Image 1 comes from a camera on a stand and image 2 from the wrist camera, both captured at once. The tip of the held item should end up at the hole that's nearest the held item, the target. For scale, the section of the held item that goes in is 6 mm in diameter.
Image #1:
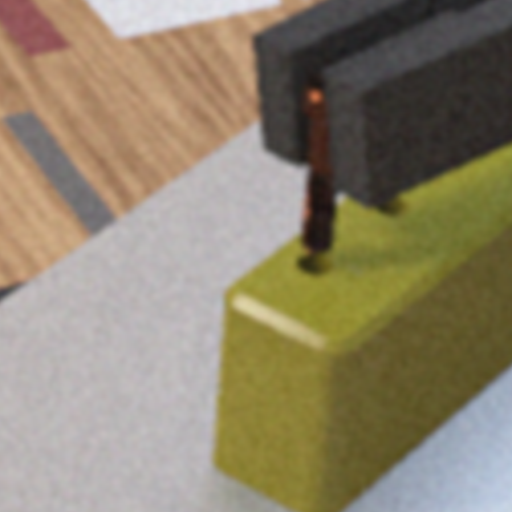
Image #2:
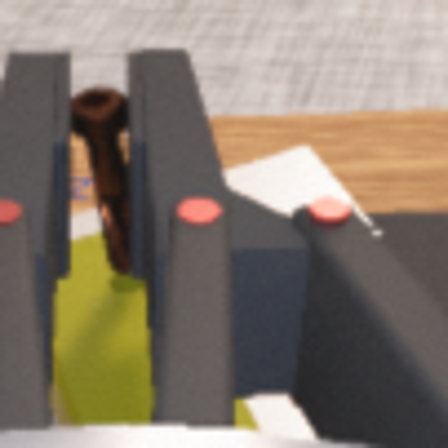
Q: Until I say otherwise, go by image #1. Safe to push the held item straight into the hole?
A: Yes. It's lined up and straight, so guide it straight in.

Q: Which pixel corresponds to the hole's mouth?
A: [314, 264]

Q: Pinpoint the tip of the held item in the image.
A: [316, 245]

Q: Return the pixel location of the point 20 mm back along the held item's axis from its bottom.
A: [325, 149]

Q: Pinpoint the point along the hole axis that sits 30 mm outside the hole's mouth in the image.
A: [328, 121]

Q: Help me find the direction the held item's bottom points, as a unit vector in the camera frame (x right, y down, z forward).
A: [-0.01, 0.87, 0.50]

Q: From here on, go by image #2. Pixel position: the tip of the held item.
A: [125, 263]

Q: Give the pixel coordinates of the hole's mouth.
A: [127, 281]

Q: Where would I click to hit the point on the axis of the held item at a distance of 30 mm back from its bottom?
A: [98, 117]

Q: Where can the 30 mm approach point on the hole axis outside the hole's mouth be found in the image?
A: [102, 138]

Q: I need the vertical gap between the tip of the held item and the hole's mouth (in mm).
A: 4.0 mm

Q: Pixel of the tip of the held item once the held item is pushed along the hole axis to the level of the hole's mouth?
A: [128, 281]

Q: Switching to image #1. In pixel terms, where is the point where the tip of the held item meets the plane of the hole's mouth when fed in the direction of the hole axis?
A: [314, 263]
